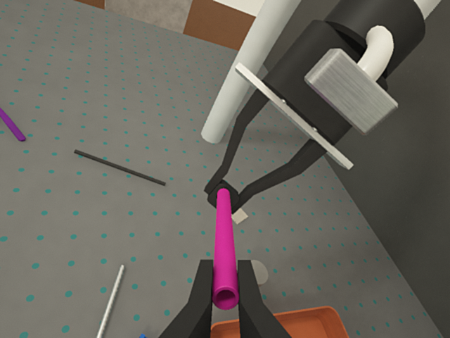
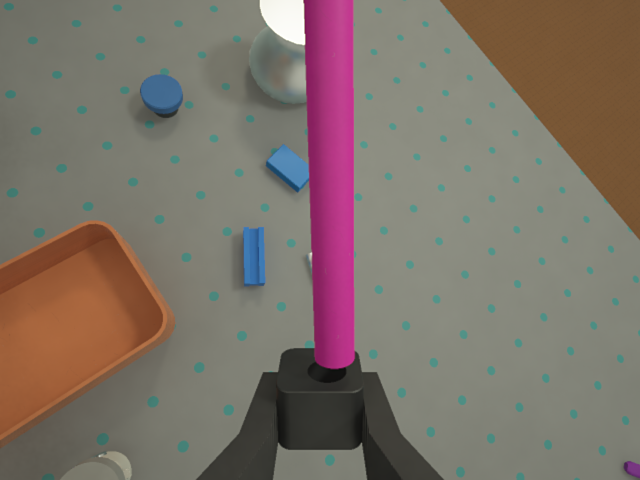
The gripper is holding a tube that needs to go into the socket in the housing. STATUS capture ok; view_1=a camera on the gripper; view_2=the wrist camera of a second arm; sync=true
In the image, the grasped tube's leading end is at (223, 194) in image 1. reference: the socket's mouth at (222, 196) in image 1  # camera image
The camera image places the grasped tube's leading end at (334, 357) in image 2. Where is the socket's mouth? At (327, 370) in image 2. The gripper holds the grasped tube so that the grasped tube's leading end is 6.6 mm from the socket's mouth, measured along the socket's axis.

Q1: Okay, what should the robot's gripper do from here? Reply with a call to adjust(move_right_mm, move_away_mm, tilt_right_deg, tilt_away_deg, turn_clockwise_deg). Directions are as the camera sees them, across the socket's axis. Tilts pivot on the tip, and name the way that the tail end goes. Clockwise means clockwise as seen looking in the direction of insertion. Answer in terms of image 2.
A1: adjust(-2.0, 3.5, 1, 0, 0)
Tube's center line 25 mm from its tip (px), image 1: (223, 204)
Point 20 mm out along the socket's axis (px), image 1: (222, 203)
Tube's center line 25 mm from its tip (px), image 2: (333, 267)
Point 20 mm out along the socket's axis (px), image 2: (327, 304)
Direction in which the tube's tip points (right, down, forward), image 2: [0.03, 0.96, 0.27]
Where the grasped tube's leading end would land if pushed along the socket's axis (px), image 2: (334, 378)
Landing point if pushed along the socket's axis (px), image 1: (223, 192)
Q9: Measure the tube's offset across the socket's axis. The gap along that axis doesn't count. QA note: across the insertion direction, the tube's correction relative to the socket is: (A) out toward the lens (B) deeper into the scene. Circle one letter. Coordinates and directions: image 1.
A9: B
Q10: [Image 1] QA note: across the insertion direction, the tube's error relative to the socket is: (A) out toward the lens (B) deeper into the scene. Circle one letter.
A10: A
